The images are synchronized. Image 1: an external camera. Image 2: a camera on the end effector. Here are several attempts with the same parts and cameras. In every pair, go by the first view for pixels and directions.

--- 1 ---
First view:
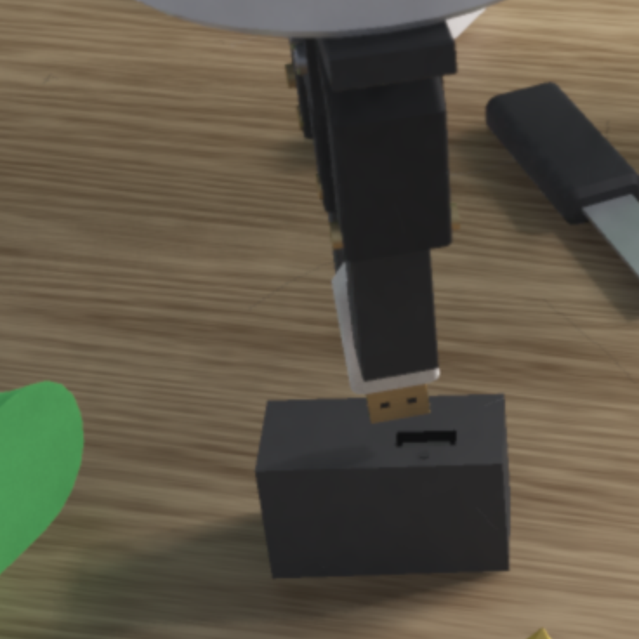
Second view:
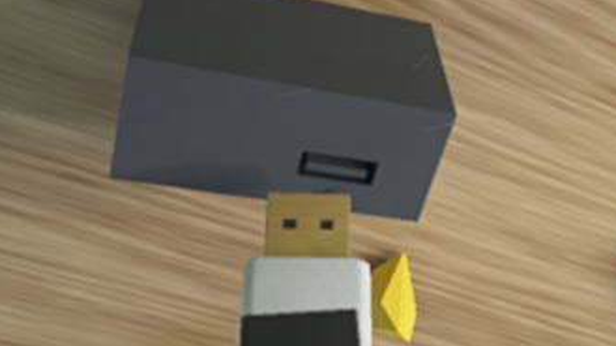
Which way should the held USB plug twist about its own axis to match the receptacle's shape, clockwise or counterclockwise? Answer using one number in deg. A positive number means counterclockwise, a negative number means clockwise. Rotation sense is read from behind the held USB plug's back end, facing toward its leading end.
-11

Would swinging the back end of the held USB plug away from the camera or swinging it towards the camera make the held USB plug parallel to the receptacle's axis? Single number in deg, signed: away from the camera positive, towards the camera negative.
15

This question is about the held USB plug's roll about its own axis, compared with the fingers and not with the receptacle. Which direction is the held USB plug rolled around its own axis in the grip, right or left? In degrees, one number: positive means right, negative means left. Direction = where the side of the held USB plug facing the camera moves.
-4

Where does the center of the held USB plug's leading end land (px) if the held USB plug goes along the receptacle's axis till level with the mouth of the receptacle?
(402, 441)

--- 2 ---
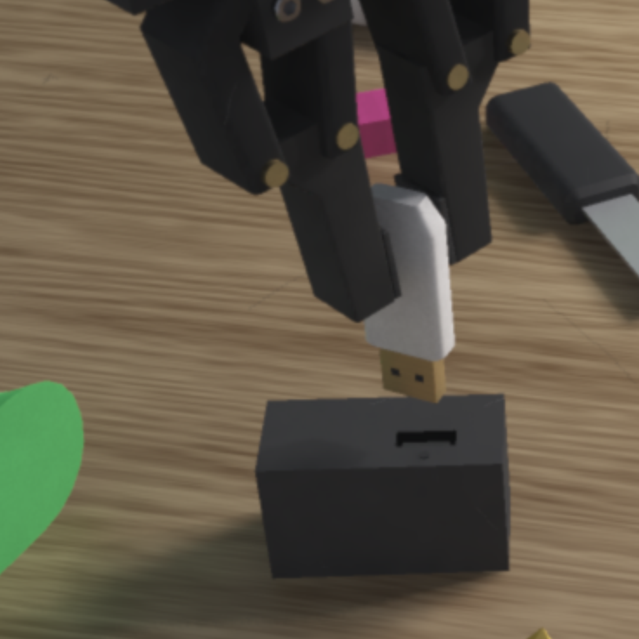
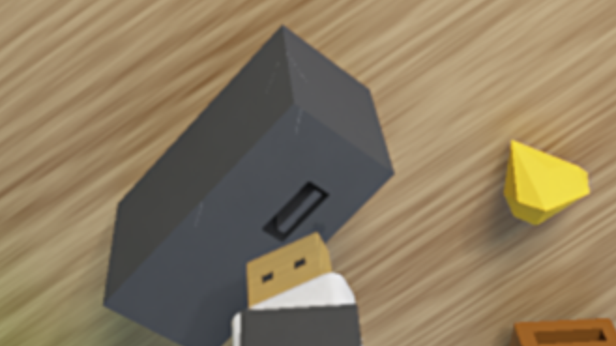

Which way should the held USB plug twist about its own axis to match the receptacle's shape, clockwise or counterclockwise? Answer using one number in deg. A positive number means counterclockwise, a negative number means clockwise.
24

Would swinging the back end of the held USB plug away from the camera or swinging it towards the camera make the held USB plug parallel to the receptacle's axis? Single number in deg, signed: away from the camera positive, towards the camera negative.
0

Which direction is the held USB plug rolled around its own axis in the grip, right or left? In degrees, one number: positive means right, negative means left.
24

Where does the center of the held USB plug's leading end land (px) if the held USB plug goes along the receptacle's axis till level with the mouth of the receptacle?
(418, 434)

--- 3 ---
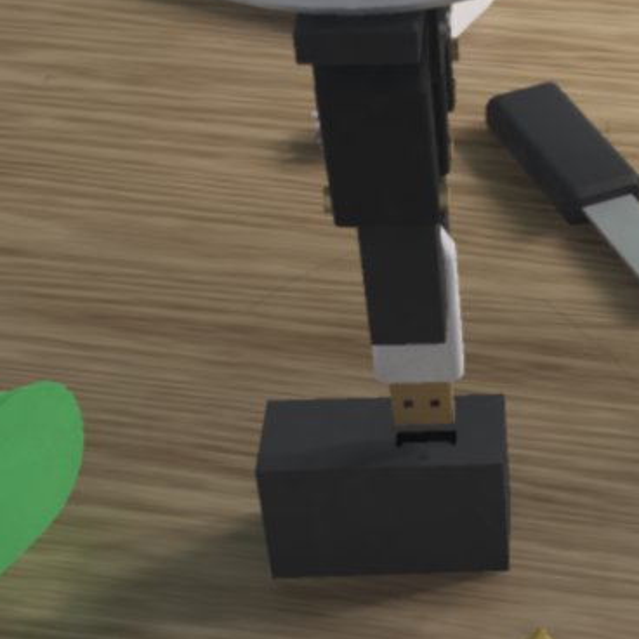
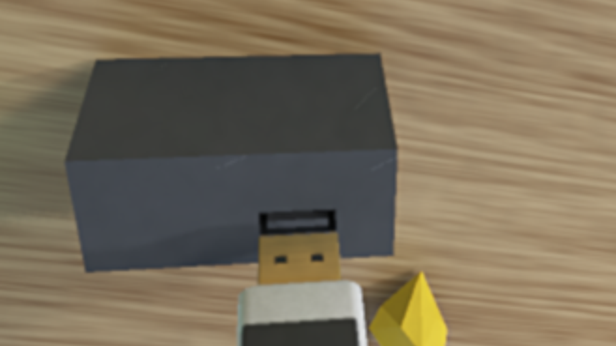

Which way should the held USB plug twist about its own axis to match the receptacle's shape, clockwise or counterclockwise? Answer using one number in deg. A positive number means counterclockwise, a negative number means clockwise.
0

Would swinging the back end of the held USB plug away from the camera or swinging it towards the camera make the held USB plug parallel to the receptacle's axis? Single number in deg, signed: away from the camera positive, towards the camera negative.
0

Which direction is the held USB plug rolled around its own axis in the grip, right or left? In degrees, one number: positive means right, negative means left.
0

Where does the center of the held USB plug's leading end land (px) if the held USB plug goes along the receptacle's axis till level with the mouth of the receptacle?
(426, 438)

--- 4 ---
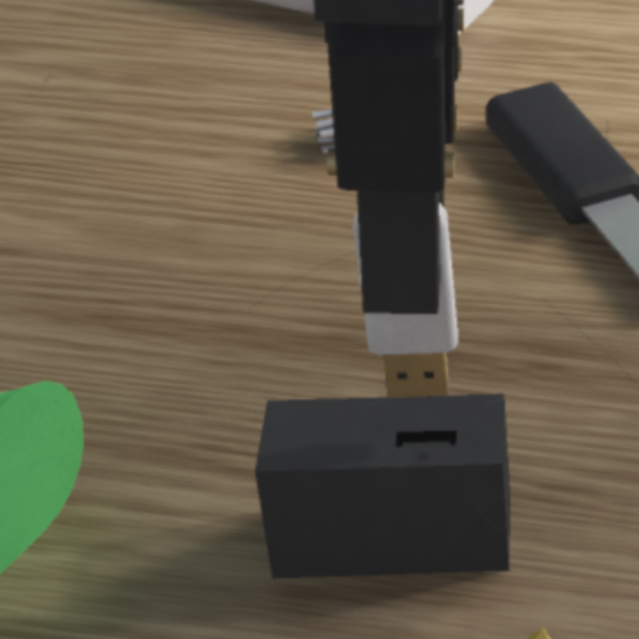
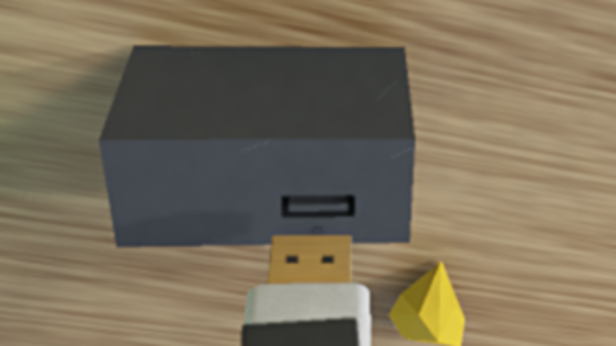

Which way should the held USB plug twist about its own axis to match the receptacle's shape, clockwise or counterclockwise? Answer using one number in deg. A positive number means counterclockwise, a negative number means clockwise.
0

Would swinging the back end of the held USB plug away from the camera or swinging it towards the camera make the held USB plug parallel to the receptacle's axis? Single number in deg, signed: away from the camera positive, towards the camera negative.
0

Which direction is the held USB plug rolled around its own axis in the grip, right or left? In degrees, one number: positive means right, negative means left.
0

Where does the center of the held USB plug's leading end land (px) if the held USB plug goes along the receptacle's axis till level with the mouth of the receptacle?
(422, 433)
